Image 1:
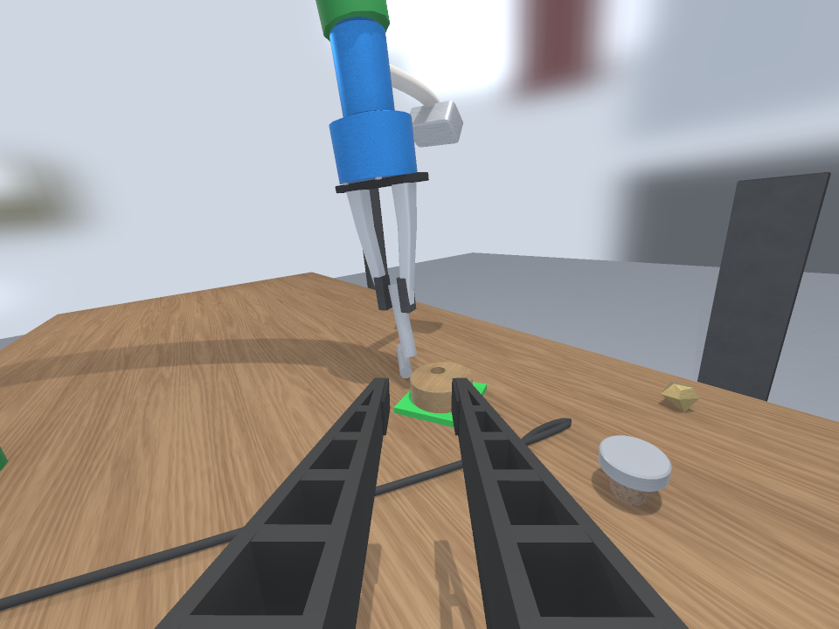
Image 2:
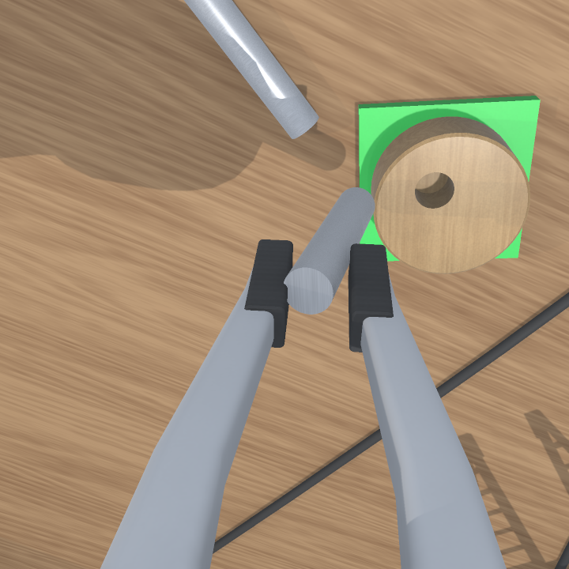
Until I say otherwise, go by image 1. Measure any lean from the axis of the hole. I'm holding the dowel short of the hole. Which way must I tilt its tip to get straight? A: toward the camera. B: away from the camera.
B
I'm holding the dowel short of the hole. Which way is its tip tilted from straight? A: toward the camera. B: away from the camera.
A
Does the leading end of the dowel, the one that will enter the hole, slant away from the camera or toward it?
toward
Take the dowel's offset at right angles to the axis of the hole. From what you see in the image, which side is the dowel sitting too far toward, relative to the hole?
The left
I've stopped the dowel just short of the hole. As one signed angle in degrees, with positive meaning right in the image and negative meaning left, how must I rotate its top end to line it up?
7°
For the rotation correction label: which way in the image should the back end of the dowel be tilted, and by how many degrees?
Right, 7°
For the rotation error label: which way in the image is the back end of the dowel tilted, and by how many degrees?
Left, 7°
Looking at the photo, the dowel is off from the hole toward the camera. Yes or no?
No
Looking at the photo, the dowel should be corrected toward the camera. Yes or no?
Yes
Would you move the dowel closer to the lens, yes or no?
Yes
